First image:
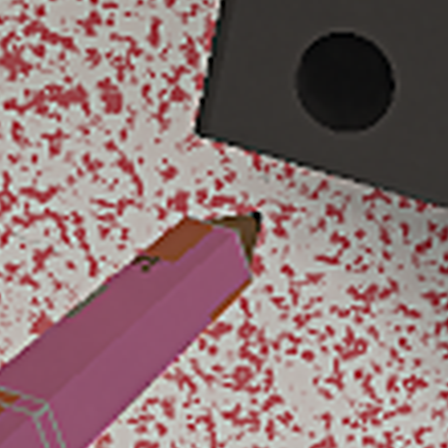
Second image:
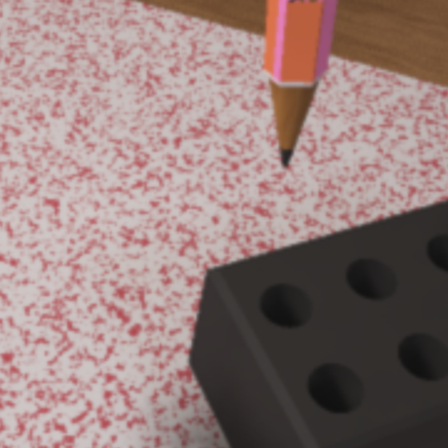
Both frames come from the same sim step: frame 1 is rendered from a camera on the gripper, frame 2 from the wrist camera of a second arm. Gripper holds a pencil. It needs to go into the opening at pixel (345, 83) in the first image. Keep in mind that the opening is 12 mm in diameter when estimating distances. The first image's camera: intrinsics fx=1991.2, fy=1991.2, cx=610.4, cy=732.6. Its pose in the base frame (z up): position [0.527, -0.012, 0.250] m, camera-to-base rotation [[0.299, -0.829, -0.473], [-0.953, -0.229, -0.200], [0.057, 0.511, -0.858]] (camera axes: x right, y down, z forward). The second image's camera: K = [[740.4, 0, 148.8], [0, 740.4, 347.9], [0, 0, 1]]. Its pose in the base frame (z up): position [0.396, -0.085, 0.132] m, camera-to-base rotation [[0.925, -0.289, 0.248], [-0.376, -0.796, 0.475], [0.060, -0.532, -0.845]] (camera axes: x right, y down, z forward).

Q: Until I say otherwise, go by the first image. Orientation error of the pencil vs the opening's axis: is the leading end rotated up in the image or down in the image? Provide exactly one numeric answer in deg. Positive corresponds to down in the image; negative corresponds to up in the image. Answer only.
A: 1

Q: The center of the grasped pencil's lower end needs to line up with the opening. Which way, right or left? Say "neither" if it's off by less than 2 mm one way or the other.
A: right

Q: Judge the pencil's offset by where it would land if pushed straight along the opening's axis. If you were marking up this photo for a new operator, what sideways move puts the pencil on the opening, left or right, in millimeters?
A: Right, 7.3 mm

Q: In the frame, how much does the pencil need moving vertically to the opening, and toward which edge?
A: 5.0 mm, toward the top edge

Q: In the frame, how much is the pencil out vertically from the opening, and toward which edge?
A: 5.0 mm, toward the bottom edge

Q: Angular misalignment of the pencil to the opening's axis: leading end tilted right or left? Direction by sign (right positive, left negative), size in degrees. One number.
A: 11

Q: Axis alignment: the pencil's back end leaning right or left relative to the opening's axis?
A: left
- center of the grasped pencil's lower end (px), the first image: (258, 216)
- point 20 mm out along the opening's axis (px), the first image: (334, 124)
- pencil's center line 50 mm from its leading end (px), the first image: (85, 373)
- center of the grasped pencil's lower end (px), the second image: (285, 166)
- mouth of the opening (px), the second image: (286, 305)
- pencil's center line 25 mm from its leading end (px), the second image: (299, 28)
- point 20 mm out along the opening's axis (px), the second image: (308, 247)
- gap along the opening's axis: 38.8 mm
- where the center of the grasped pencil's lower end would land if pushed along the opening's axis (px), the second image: (247, 295)
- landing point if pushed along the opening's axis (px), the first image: (288, 125)
